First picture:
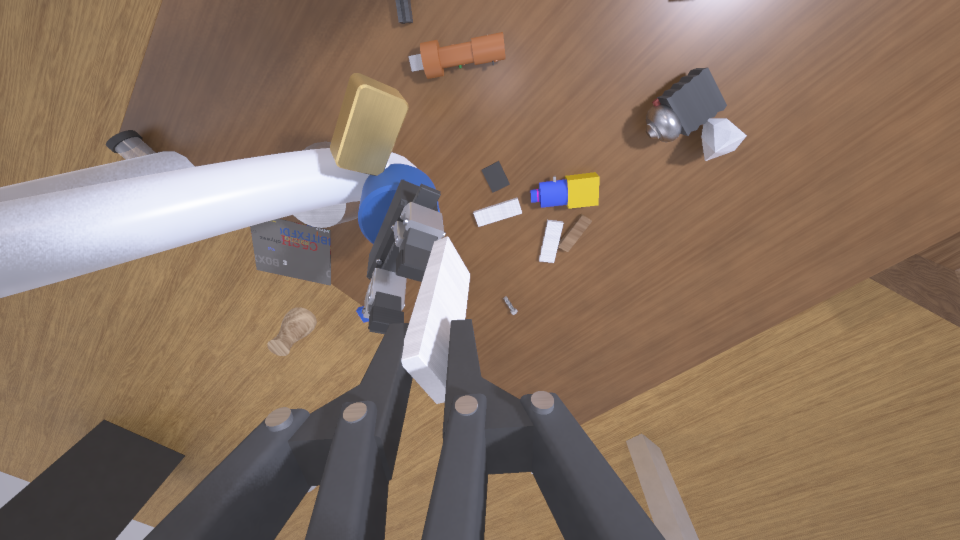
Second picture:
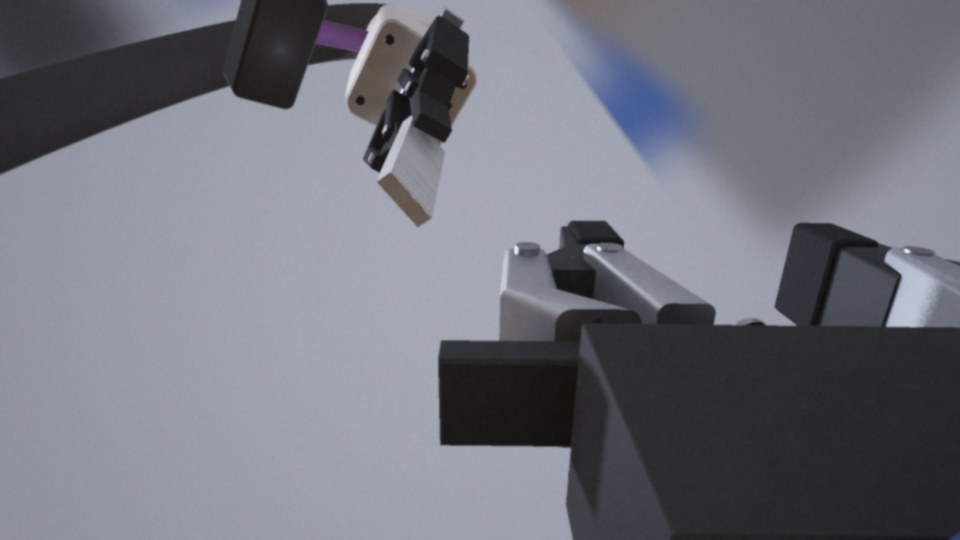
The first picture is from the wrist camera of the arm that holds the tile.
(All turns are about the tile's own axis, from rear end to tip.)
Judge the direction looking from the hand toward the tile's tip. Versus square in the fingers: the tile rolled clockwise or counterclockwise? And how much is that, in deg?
Counterclockwise, 22°

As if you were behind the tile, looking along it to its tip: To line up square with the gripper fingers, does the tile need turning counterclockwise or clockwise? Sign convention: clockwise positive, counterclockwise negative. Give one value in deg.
22

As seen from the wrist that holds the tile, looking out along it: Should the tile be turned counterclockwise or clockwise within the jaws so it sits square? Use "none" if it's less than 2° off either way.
Clockwise

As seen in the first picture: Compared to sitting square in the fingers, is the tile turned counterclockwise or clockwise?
Counterclockwise
